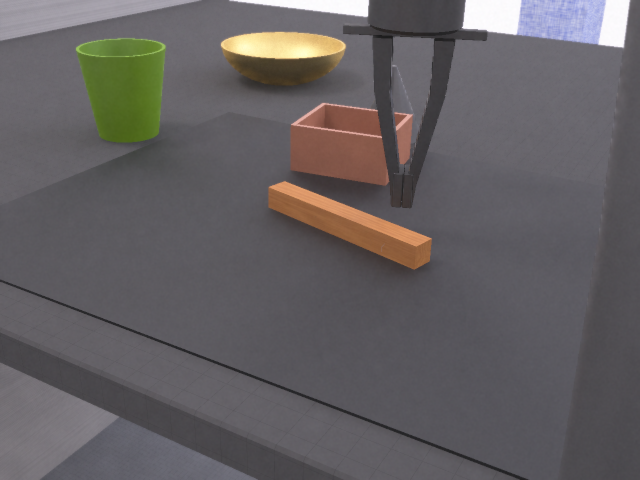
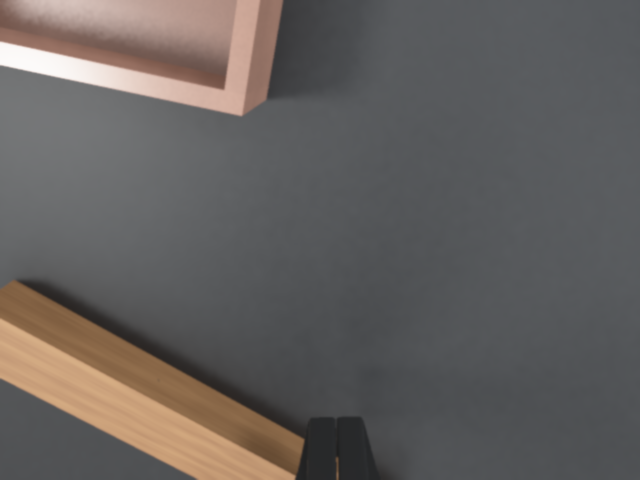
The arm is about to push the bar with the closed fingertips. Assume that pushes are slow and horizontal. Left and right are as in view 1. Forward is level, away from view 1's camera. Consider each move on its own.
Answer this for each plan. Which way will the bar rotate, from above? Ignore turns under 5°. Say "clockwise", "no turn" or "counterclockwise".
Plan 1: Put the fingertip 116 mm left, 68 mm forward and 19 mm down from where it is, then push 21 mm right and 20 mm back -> no turn
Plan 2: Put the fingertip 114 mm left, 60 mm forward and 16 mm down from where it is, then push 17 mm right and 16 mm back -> no turn
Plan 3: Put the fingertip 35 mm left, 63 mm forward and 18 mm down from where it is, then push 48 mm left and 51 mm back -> counterclockwise
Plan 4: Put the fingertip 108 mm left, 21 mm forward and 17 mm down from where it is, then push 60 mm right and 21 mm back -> clockwise
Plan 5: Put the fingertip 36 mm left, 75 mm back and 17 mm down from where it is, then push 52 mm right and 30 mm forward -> counterclockwise
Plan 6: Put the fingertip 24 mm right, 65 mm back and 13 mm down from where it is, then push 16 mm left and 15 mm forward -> no turn
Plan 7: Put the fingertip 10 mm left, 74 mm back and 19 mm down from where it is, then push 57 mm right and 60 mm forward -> counterclockwise
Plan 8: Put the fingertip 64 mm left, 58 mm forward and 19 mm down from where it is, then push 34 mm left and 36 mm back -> counterclockwise
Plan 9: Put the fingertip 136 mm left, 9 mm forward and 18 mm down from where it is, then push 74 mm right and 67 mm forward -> clockwise
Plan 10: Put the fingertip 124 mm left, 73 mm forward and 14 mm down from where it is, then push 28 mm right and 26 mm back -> no turn
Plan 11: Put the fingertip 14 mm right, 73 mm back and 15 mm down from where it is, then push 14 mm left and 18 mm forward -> no turn
